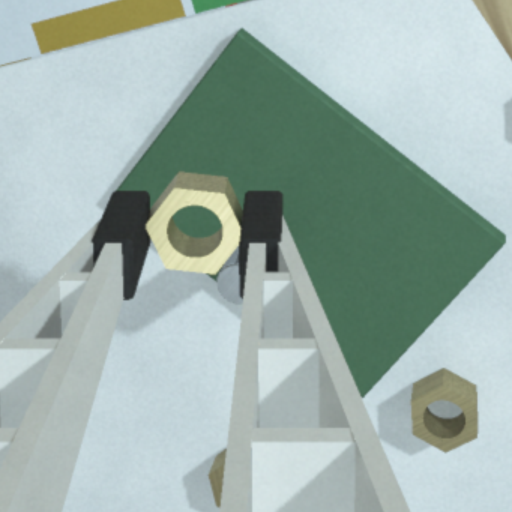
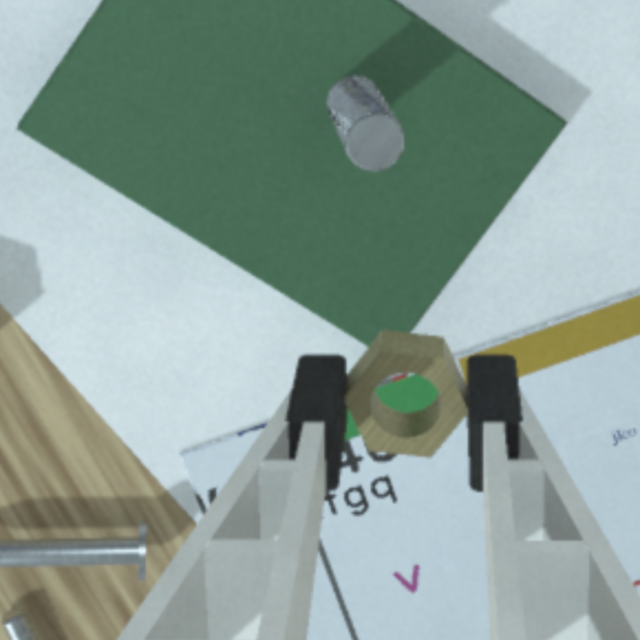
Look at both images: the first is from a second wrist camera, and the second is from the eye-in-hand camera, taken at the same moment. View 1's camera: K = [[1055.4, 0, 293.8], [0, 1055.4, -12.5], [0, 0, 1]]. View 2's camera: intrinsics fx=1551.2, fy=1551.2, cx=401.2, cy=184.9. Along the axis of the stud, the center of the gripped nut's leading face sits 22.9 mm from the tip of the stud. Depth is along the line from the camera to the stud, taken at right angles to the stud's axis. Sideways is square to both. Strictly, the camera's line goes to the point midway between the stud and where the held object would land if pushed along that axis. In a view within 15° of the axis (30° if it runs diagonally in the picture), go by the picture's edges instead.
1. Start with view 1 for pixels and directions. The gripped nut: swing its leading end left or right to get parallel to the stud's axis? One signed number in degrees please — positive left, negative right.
-9

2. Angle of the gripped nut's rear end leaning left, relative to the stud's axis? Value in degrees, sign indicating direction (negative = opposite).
-9

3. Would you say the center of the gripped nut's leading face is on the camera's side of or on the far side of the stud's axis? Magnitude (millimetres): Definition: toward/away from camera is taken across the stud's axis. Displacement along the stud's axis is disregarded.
20.6 mm to the camera's side

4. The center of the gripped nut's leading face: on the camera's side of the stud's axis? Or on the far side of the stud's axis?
Camera's side
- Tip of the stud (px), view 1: [237, 284]
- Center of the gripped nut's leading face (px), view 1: [199, 212]
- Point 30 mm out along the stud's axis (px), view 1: [191, 376]
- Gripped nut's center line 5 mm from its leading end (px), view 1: [196, 226]
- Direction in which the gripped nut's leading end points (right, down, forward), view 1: [0.00, -0.20, 0.98]
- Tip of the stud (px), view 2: [375, 143]
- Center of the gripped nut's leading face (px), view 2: [407, 380]
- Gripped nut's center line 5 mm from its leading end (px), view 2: [406, 398]
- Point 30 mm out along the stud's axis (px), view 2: [412, 215]
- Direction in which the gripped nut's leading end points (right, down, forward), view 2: [0.02, -0.30, 0.95]
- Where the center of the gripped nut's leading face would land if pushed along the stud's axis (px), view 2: [380, 310]
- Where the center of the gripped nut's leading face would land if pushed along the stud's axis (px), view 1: [234, 160]
